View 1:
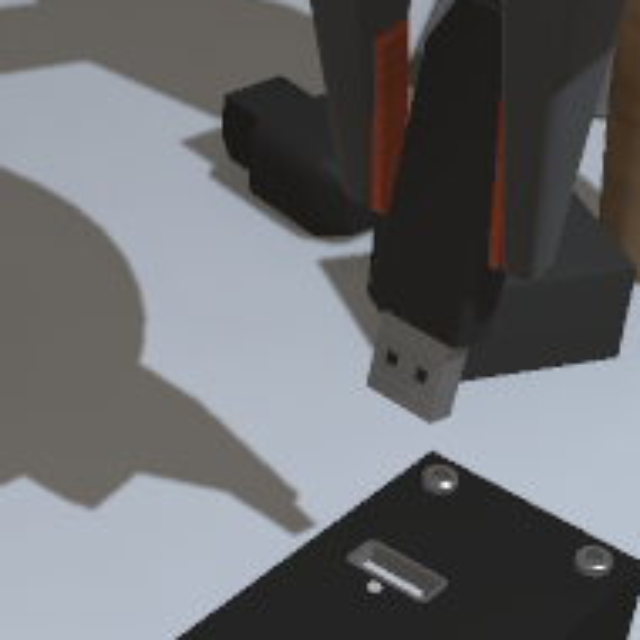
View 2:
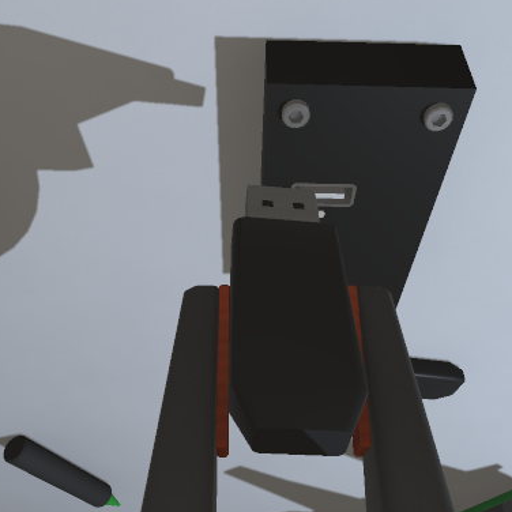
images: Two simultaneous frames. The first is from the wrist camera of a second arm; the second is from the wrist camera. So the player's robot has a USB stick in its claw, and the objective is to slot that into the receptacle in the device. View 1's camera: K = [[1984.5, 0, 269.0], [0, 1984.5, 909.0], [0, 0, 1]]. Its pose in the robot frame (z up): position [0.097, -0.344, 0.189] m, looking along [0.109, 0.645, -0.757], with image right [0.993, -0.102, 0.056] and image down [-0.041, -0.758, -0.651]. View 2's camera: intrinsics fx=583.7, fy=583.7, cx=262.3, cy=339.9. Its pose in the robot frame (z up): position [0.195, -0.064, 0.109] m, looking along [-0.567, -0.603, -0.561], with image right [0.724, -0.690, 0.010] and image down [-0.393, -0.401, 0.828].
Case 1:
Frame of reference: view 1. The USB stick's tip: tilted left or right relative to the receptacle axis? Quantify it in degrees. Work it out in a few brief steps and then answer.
Tip at x=407, y=401
30 mm back along its center line: x=460, y=187
If it were straight, that would be at x=433, y=198
The difference has a component of 24.9 px right
At about 7.96 px/mm, that's 24.9 / 7.96 = 3.1 mm
Its back end leans asin(3.1 / 30) = 6° that way, so its tip points left
Answer: Left, 6°
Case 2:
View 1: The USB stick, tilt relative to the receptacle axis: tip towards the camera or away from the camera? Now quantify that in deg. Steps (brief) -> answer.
If it were straight, the USB stick would be seen about 55° from end-on
It's seen about 64° from end-on
Its back end leans 64 - 55 = 9° away from the camera, so its tip points towards the camera
Answer: Towards, 9°
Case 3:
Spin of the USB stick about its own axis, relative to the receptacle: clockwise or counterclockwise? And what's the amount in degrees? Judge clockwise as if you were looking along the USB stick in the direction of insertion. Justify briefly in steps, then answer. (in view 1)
Across its tip, its midline runs from x=375, y=382 to x=440, y=421
Matched to the receptacle, that would run from x=373, y=382 to x=442, y=420
So it's rolled about 5° clockwise
Answer: Clockwise, 5°
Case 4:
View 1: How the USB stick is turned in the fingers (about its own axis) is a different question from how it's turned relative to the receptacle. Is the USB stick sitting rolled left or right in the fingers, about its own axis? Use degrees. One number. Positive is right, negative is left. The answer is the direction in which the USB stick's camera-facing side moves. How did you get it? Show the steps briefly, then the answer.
Across its tip, its midline runs from x=375, y=382 to x=440, y=421
Square in the fingers, that would run from x=373, y=383 to x=443, y=420
So it's rolled about 5° left
Answer: -5
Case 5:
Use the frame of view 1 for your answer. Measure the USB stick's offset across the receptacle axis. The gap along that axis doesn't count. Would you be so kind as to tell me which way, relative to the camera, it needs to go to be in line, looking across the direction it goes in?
Toward the camera
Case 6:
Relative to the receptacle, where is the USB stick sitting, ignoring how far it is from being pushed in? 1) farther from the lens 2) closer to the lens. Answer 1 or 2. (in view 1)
1
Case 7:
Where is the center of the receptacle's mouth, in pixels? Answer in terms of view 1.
x=397, y=570
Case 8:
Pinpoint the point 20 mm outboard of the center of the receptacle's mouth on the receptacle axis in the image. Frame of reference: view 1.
x=413, y=449
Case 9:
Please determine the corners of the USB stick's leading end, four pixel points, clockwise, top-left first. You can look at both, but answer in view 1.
x=364, y=385, x=385, y=378, x=451, y=417, x=430, y=425
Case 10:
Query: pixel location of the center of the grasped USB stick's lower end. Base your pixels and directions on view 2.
x=279, y=197
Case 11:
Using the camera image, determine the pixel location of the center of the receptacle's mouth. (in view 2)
x=322, y=195
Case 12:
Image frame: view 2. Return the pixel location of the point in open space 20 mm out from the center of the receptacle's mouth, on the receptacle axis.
x=329, y=266
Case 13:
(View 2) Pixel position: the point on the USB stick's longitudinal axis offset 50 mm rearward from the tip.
x=299, y=428
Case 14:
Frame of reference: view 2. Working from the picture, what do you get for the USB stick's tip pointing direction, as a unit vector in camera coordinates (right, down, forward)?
[-0.03, -0.72, 0.70]
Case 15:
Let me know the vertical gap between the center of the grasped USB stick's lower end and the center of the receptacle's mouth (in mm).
15.7 mm
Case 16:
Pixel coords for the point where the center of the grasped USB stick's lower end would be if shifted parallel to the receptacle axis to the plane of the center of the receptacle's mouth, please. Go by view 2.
x=277, y=141
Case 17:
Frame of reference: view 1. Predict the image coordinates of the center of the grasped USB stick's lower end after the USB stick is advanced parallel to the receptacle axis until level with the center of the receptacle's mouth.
x=395, y=494
